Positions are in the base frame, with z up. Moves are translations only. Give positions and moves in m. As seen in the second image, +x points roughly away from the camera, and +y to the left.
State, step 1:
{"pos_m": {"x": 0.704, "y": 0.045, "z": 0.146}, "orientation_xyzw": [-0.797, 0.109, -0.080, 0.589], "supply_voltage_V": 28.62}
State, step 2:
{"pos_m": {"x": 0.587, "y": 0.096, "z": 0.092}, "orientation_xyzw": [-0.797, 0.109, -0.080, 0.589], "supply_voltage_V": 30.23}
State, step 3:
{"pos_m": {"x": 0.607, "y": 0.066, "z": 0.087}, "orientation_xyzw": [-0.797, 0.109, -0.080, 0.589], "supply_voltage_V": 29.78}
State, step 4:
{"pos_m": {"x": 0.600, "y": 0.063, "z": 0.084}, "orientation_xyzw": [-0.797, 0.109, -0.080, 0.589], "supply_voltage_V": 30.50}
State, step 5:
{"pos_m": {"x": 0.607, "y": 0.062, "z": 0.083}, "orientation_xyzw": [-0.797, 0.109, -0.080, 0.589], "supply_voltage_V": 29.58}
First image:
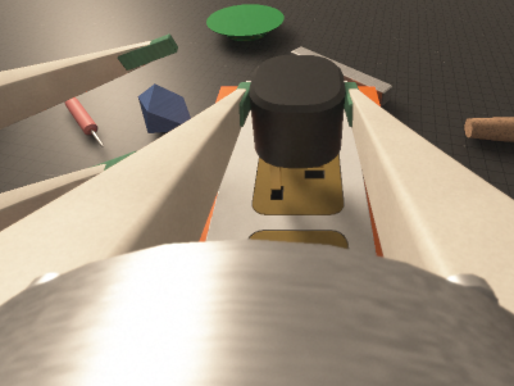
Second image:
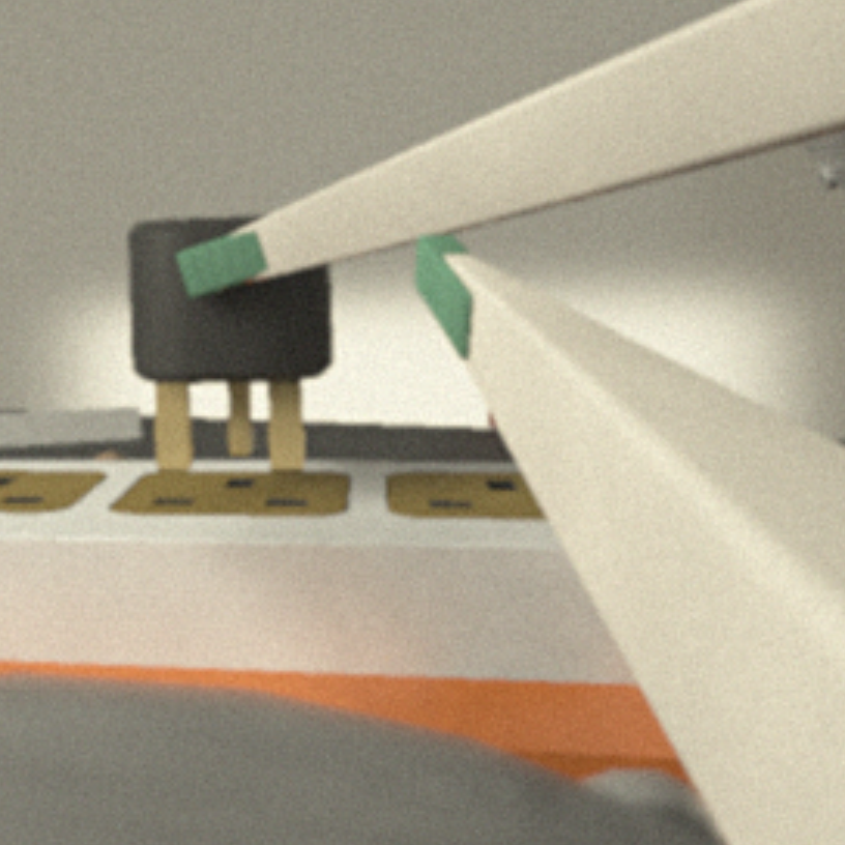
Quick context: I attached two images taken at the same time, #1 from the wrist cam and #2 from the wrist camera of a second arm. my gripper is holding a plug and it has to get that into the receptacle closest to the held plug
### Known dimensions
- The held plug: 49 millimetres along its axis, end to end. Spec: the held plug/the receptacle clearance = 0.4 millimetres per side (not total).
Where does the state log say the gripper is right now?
{"x": 0.607, "y": 0.062, "z": 0.083}

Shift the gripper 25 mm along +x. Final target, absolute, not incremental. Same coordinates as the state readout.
{"x": 0.632, "y": 0.062, "z": 0.083}

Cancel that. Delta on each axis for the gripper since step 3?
{"x": 0.000, "y": -0.004, "z": -0.004}
